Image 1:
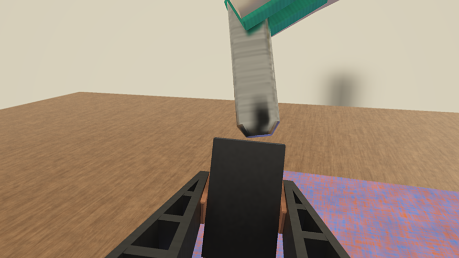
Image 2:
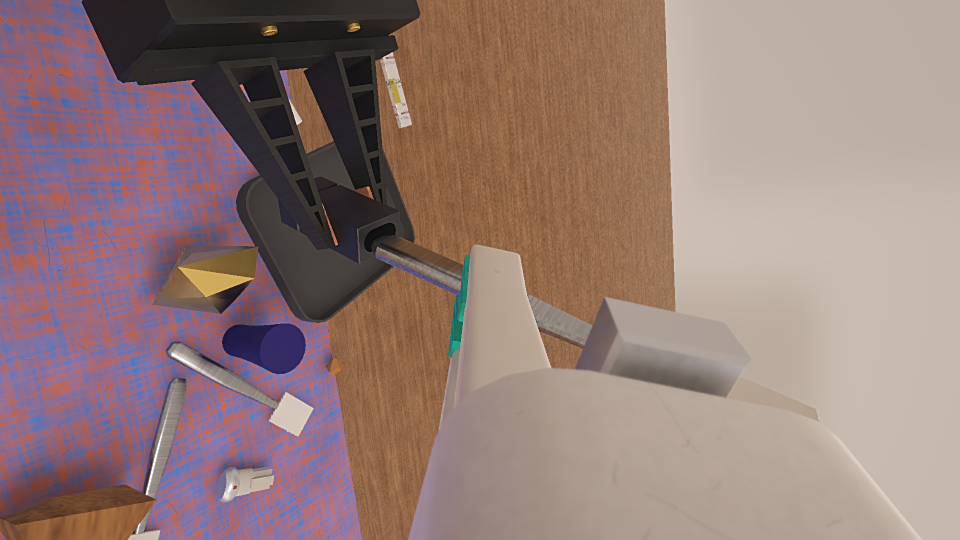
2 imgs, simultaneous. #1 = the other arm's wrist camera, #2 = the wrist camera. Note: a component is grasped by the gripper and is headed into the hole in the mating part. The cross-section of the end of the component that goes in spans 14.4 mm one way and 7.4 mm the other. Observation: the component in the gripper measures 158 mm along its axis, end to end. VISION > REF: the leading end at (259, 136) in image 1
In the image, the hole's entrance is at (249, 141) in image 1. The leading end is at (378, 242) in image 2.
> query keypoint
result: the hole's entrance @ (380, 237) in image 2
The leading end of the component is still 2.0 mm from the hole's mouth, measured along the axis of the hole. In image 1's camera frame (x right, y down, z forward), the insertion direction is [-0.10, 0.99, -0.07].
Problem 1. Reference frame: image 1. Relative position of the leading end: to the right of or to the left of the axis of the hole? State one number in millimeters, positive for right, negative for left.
3.0
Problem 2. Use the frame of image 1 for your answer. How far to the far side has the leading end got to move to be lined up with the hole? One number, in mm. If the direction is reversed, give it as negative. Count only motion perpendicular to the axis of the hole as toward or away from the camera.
-0.6
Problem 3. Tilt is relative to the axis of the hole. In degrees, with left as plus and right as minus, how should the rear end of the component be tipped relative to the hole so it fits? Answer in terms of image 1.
-10°
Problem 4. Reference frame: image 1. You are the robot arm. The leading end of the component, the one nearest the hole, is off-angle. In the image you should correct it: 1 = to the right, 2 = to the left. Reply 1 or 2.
2
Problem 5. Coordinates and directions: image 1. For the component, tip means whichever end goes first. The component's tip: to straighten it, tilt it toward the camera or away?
Away, by 6°.
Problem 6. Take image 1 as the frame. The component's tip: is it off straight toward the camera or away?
Toward, by 6°.
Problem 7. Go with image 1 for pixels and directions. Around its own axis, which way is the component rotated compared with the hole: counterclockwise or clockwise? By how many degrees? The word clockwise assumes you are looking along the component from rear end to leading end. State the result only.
8° clockwise
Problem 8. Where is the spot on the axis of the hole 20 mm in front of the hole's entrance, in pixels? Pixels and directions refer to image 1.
(255, 81)
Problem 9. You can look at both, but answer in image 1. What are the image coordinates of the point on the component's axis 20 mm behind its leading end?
(253, 78)
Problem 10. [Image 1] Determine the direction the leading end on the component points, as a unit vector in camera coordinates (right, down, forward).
[0.07, 0.98, -0.18]
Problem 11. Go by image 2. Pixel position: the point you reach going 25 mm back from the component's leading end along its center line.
(434, 268)
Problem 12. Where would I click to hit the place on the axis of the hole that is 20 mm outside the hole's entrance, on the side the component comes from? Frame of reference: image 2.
(418, 255)
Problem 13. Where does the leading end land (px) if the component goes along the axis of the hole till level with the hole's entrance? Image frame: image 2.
(374, 241)
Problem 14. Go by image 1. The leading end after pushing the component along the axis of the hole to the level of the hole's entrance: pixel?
(258, 142)
